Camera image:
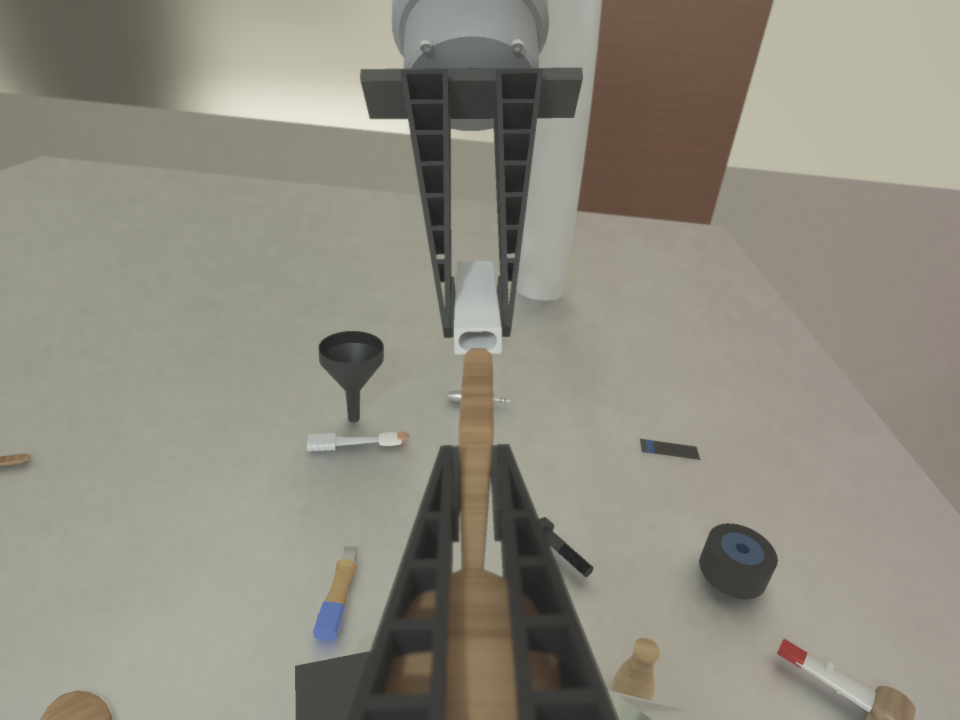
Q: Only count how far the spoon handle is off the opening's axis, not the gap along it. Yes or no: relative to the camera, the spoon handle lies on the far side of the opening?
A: No
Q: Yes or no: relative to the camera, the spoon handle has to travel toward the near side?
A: No
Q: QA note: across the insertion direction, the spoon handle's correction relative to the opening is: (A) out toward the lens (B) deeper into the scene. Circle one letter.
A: B
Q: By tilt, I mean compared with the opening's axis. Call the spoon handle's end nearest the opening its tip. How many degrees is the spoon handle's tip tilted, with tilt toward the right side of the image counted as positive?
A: 1.8°
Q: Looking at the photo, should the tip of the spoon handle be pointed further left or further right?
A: It should be pointed further left.
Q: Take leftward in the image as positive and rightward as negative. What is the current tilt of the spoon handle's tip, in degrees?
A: -1.8°
